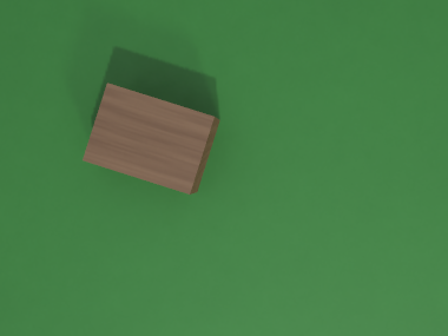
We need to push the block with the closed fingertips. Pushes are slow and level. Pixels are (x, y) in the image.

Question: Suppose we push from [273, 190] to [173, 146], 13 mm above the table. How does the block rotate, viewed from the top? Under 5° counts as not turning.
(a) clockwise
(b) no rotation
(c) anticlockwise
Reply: b
